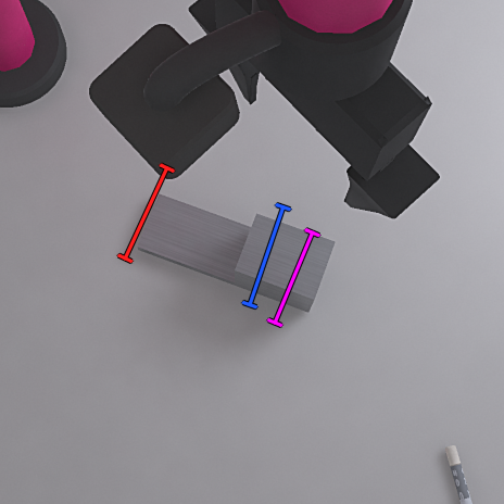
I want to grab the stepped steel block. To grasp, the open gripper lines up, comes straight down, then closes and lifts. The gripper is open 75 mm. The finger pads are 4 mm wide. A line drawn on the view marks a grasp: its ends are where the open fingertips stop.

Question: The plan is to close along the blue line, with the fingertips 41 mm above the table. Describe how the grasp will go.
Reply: It's held firmly, and lifts cleanly.
